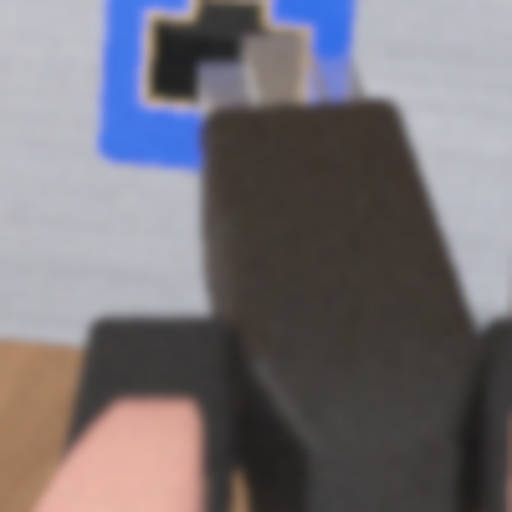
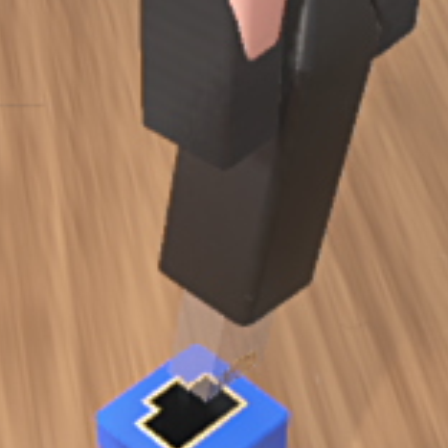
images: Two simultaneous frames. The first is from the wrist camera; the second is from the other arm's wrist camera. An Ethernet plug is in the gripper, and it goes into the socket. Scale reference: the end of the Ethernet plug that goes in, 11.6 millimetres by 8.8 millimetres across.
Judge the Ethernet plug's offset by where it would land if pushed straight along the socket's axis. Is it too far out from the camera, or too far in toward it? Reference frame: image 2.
Too far out from the camera, 3 mm.
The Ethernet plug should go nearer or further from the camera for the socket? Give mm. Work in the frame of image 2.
Nearer, 3 mm.
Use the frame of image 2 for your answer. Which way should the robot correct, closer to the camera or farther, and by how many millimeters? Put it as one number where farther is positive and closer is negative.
-3 mm
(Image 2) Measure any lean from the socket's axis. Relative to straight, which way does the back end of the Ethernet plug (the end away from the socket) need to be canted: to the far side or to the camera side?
Camera side
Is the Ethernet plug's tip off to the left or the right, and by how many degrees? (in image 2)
The left, 10°
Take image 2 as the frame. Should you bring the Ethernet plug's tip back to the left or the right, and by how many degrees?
The right, 10°
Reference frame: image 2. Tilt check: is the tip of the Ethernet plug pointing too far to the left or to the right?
left
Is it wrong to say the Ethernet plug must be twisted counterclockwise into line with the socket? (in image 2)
Yes
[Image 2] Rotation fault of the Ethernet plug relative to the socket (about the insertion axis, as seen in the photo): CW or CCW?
CCW
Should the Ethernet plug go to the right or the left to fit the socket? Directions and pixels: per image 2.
It should go to the left.
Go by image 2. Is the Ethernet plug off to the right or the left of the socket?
It's off to the right.
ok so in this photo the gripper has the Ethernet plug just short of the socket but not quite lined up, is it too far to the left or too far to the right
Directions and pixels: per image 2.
too far to the right
